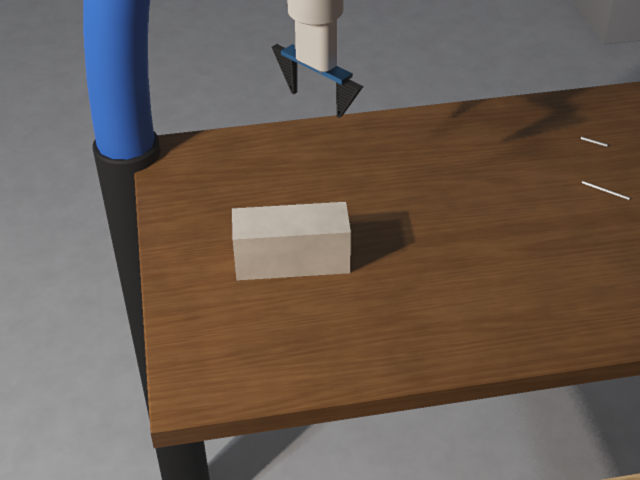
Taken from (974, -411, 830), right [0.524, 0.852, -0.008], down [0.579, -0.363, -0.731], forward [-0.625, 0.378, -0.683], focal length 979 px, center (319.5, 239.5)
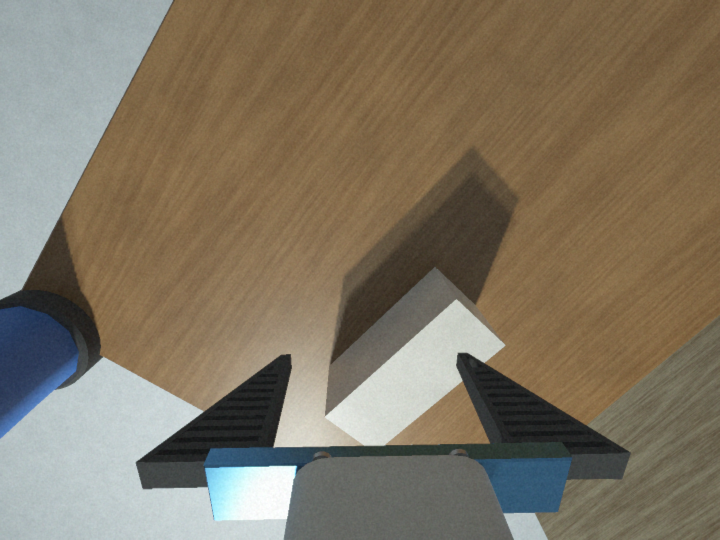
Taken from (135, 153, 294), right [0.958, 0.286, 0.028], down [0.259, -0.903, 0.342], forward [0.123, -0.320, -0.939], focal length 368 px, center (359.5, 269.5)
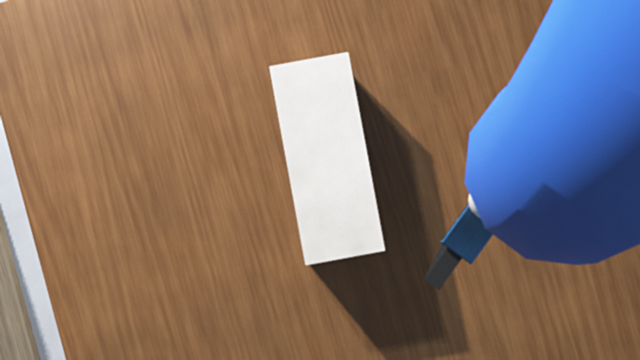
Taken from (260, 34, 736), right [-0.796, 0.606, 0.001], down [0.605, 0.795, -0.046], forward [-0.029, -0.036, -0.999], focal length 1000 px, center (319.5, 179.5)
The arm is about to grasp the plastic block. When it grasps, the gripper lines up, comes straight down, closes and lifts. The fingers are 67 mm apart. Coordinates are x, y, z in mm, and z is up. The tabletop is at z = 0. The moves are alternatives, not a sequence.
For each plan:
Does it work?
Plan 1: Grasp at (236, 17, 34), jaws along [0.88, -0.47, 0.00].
Yes.
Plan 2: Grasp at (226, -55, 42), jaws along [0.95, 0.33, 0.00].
No.
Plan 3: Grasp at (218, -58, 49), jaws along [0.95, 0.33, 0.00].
No.
